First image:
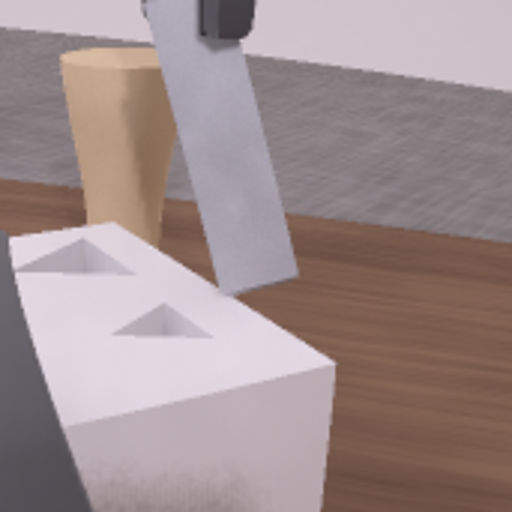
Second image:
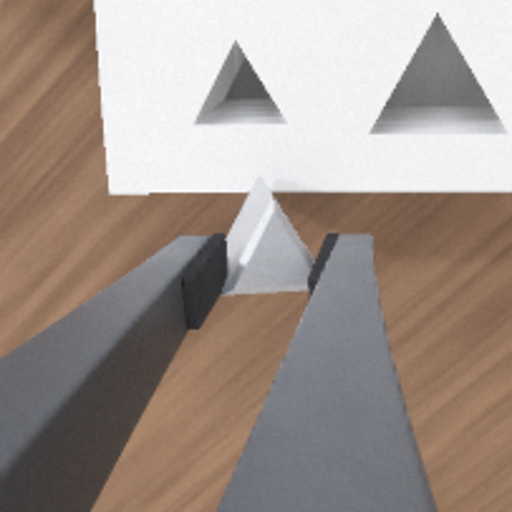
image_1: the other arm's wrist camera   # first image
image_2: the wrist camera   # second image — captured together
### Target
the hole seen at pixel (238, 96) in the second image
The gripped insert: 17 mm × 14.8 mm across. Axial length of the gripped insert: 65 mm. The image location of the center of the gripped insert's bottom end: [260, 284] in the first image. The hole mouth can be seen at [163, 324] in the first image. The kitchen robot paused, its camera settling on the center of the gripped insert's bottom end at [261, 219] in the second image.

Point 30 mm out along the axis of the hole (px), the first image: [166, 182]
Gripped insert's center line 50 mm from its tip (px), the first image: [202, 59]
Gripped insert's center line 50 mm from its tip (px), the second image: [271, 248]
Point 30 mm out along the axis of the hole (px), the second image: [203, 125]
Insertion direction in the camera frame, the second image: [0.00, -0.33, 0.94]
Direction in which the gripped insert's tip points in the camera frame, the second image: [-0.23, -0.14, 0.96]
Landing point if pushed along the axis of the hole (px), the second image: [263, 215]
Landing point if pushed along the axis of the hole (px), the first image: [259, 297]
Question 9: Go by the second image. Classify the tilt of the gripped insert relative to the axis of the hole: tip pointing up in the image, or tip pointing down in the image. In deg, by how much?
Down, 11 deg
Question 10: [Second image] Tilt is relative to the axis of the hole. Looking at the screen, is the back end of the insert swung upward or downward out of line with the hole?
upward
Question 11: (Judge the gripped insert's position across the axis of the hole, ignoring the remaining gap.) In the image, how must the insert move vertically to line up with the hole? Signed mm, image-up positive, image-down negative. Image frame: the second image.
+26.1 mm
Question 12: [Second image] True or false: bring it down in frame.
False
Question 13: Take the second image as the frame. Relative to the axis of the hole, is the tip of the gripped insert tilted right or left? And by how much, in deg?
Left, 13 deg
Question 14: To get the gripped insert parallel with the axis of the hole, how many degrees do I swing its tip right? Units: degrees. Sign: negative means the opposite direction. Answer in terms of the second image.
13
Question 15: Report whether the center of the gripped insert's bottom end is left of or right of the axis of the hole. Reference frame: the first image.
Right
